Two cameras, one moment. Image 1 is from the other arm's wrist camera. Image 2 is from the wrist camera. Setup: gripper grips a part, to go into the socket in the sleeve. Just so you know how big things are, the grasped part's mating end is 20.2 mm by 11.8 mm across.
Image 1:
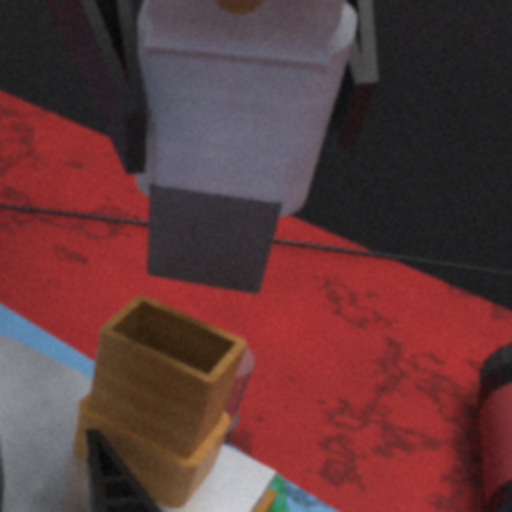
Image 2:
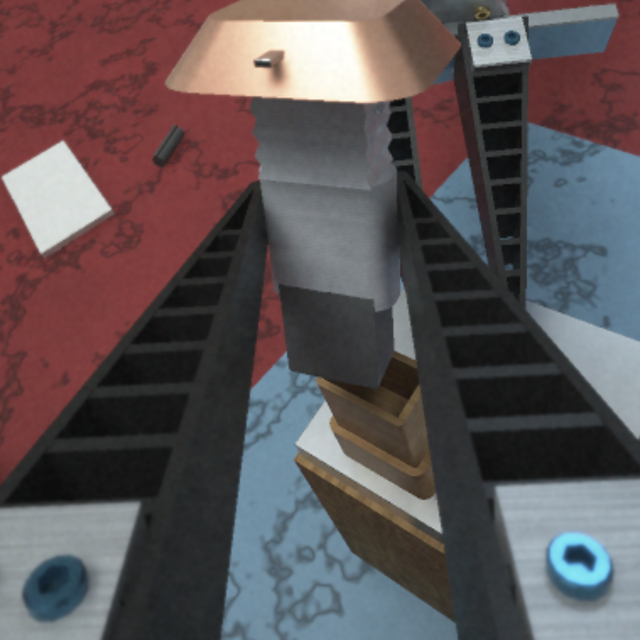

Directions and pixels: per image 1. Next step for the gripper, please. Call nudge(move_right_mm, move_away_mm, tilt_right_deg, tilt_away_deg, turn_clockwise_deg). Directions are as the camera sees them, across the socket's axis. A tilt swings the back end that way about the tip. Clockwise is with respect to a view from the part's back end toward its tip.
nudge(-2.8, -5.6, 4, 20, 18)
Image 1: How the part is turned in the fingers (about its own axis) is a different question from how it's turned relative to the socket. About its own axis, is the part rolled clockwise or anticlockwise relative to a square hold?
Clockwise
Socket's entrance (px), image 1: (173, 335)
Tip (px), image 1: (208, 260)
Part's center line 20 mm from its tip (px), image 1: (220, 178)
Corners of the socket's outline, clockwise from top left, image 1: (110, 329), (142, 300), (236, 342), (208, 375)
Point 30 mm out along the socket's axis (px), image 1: (209, 189)
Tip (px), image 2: (342, 363)
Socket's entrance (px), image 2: (374, 376)
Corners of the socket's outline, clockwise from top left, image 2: (352, 338), (425, 372), (397, 417), (324, 379)
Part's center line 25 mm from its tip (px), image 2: (334, 265)
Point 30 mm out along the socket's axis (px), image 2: (343, 299)
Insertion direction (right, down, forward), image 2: [0.26, 0.72, 0.64]
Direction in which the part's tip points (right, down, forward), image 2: [0.08, 0.91, 0.41]
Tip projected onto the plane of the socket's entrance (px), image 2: (356, 396)
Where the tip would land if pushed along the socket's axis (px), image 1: (191, 322)
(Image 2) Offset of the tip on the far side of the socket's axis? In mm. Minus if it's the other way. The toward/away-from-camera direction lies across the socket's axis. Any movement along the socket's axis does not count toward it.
-3.0
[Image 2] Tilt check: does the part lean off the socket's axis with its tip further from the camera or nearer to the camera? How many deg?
14° nearer
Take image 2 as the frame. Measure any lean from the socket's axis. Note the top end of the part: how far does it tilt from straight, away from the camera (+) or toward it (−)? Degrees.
14°
